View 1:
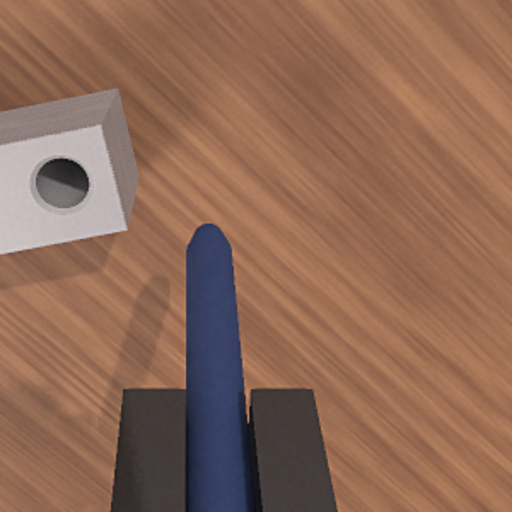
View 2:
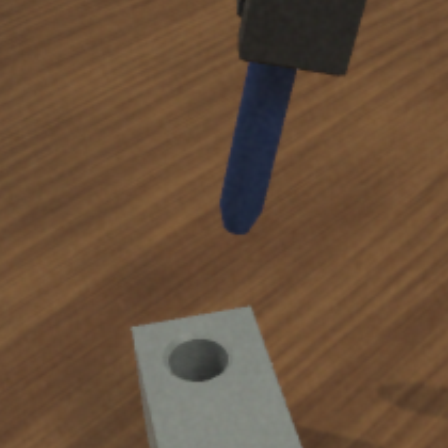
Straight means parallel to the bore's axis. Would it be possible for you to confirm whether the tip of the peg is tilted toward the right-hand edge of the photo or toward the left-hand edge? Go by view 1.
It is tilted toward the left-hand edge.

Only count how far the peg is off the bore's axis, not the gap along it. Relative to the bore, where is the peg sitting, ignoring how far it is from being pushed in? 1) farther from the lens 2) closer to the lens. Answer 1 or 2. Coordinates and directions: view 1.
1

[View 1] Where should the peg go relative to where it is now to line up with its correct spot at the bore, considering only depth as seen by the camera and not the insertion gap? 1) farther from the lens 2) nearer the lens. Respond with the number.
2

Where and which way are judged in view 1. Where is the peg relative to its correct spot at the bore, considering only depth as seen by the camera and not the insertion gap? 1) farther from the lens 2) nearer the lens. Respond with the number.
1

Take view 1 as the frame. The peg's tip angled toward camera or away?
toward

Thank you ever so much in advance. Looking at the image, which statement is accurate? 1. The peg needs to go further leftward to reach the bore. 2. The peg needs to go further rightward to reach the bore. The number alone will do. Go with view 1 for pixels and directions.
1

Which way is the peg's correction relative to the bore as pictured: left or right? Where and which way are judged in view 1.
Left
